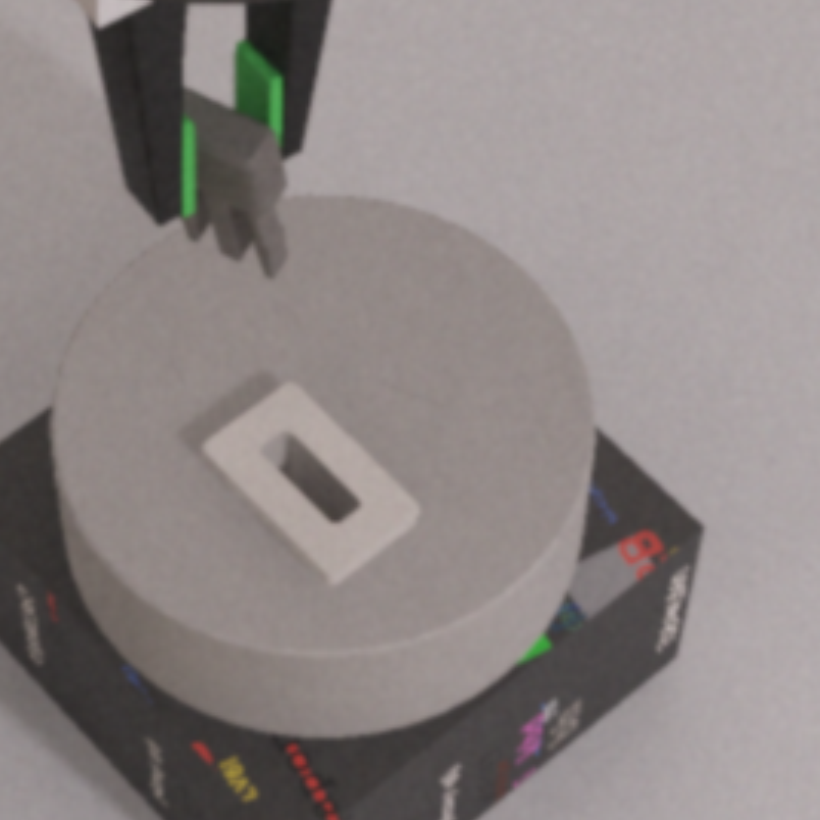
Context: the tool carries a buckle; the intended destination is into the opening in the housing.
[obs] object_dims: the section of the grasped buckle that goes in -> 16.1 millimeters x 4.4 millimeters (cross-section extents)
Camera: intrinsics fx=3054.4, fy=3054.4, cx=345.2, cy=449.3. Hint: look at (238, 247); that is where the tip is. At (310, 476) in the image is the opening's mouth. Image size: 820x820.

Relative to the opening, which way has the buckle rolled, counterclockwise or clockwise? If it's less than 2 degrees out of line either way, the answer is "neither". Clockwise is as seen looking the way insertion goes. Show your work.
Across its tip, its midline runs from (230, 259) to (245, 235)
Matched to the opening, that would run from (226, 256) to (249, 238)
So it's rolled about 18° counterclockwise
=> Counterclockwise

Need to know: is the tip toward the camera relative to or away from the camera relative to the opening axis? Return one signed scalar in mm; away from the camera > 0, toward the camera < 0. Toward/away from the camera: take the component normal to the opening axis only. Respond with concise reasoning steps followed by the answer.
Tip at (238, 247), opening at (310, 476)
Gap along the axis ≈ 28.1 mm
Pushed straight in, it lands at (242, 354)
Its miss has a component of 123.8 px away from the camera
Scale that way ≈ 5.65 px/mm
Offset = 123.8 / 5.65 = 21.9 mm
=> 21.9

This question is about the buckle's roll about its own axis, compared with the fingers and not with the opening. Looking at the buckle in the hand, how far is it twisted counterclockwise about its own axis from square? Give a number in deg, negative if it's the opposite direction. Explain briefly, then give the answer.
Across its tip, its midline runs from (230, 259) to (245, 235)
Square in the fingers, that would run from (225, 255) to (250, 239)
So it's rolled about 24° counterclockwise
=> 24

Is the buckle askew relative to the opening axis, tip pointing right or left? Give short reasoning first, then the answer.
Tip at (238, 247)
30 mm back along its center line: (209, 144)
If it were straight, that would be at (232, 119)
The difference has a component of 24.0 px left
At about 7.4 px/mm, that's 24.0 / 7.4 = 3.2 mm
Its top leans asin(3.2 / 30) = 6° that way, so its tip points right
=> Right

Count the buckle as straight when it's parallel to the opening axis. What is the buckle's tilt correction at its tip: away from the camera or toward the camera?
The tip needs 7° toward the camera.

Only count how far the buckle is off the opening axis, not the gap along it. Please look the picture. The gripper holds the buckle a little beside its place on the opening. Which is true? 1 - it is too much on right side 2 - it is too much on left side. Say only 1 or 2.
2

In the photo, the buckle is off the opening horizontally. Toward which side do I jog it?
The right side

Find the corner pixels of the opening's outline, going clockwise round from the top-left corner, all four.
(256, 449), (286, 427), (364, 504), (334, 527)

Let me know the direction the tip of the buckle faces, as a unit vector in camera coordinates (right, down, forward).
[0.10, 0.40, 0.91]

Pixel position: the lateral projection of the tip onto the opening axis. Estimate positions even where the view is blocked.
(309, 373)

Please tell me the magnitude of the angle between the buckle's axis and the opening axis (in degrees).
10 degrees
